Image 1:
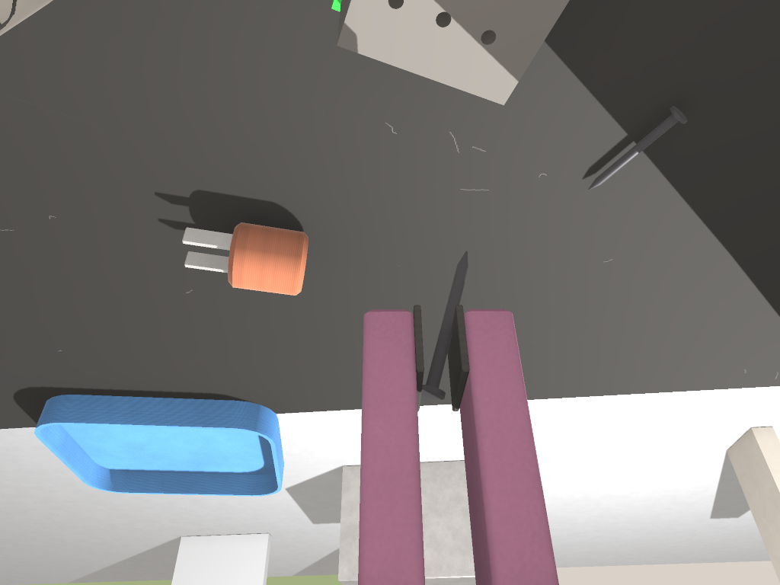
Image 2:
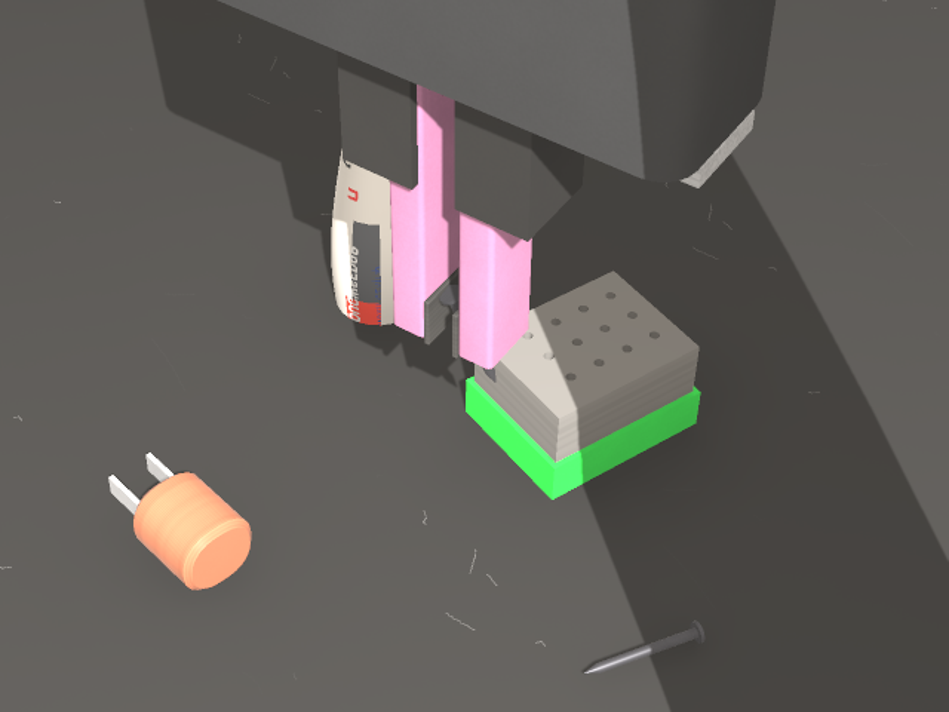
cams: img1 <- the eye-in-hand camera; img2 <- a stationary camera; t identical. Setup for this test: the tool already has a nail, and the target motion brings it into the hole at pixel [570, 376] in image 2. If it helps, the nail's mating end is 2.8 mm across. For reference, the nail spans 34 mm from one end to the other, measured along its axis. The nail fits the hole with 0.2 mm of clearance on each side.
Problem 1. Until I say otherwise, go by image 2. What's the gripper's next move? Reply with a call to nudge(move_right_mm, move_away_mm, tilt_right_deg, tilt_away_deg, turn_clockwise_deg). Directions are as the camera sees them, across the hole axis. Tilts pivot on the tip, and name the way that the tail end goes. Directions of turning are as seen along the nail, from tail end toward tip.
nudge(20.3, 30.1, 21, 3, 0)
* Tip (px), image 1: [466, 251]
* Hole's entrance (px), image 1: [488, 37]
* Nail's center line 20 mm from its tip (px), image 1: [446, 330]
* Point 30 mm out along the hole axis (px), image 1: [510, 126]
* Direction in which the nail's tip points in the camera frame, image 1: [0.27, -0.88, 0.39]
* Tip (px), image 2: [495, 382]
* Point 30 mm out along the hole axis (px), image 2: [577, 298]
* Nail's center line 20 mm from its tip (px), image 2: [469, 331]
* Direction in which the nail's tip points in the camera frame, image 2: [0.34, 0.65, 0.68]
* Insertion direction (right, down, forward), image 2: [-0.02, 0.72, 0.70]
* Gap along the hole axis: 26 mm
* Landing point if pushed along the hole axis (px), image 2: [492, 450]
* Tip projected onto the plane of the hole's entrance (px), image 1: [456, 175]
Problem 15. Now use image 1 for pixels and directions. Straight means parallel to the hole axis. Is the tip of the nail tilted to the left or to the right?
The tip is tilted to the right.
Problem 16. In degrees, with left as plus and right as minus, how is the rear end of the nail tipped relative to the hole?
+19°
